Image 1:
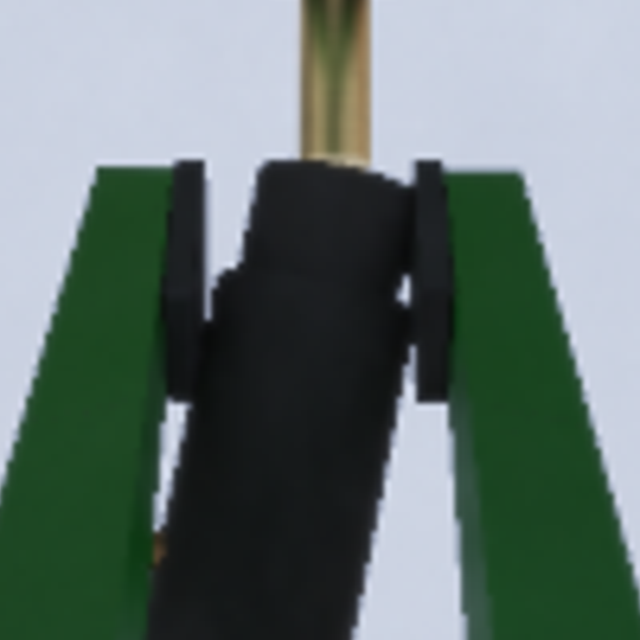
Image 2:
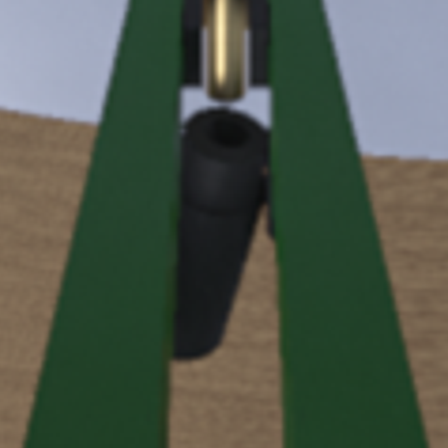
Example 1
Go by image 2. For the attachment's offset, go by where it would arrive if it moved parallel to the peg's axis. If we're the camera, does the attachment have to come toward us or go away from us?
away from us

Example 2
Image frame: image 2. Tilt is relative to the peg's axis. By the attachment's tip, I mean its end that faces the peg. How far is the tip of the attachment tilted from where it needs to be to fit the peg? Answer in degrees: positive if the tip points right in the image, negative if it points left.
+11°
